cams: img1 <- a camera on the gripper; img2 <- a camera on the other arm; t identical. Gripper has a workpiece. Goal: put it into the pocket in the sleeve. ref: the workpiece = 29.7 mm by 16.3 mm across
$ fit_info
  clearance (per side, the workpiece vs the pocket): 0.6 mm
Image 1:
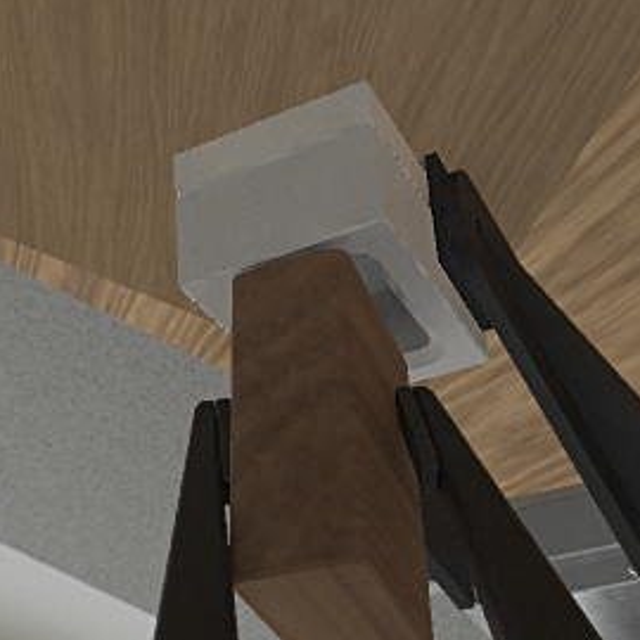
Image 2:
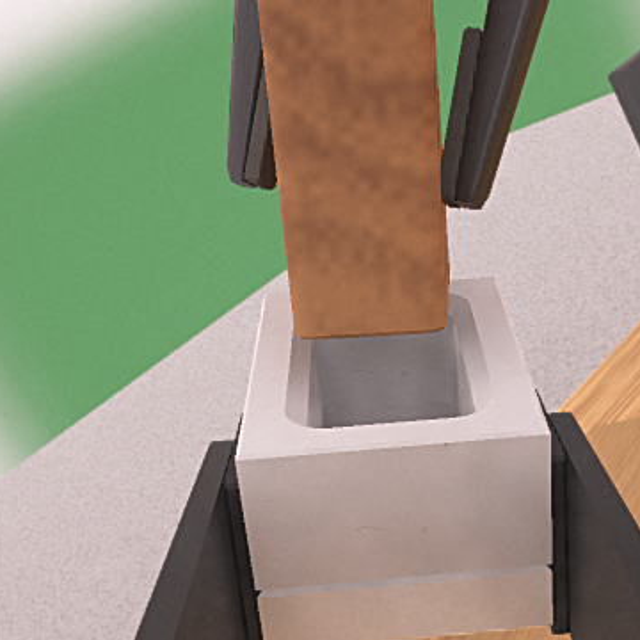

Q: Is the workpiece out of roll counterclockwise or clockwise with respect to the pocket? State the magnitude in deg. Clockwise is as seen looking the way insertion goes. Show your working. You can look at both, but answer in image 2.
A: Across its tip, its midline runs from (314, 306) to (444, 299)
Matched to the pocket, that would run from (313, 308) to (444, 298)
So it's rolled about 5° clockwise
=> clockwise, 5°
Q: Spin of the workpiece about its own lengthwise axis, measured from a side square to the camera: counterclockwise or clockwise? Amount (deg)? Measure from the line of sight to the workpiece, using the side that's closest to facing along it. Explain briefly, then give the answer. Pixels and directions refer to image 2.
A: Across its tip, its midline runs from (314, 306) to (444, 299)
Square to the camera, that would run from (313, 308) to (444, 297)
So it's rolled about 5° clockwise
=> clockwise, 5°
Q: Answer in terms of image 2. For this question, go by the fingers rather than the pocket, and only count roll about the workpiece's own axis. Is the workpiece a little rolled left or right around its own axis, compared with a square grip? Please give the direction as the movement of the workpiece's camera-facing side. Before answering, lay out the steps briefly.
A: Across its tip, its midline runs from (314, 306) to (444, 299)
Square in the fingers, that would run from (322, 300) to (439, 305)
So it's rolled about 22° right
=> right
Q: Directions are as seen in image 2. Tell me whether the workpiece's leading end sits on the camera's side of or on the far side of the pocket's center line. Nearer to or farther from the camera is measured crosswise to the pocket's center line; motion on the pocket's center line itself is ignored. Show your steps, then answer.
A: Image 2: tip at (379, 303), pocket at (385, 351)
Image 1: tip at (323, 323), pocket at (343, 327)
Let g be the gap along the axis, d the offset away from image 2's camera, and s the offset to the right in image 2
s ≈ -0.3 mm
In image 2 it looks 5.7 mm out along the axis: 0.92 g + 0.4 d = 5.7
In image 1 it looks -0.9 mm out along the axis: 0.86 g - 0.48 d - 0.17 s = -0.9
Solving: g = 3.0 mm, d = 7.4 mm
=> far side
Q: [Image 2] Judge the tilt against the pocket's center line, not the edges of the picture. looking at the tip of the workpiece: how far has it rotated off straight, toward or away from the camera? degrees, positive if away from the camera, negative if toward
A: -7°
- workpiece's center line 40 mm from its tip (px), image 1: (335, 588)
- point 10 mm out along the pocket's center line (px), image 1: (350, 388)
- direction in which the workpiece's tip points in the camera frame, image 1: [0.04, -0.80, 0.59]
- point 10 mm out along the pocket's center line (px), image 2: (378, 266)
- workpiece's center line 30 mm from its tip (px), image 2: (356, 30)
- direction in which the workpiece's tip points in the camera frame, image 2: [0.06, 0.94, 0.35]
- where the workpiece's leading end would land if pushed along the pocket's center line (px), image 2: (381, 327)
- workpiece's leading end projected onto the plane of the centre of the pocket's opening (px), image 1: (321, 305)
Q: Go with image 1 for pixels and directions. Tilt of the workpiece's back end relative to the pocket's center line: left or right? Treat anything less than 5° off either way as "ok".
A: ok
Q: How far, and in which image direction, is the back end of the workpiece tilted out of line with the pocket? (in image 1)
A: 3° to the left
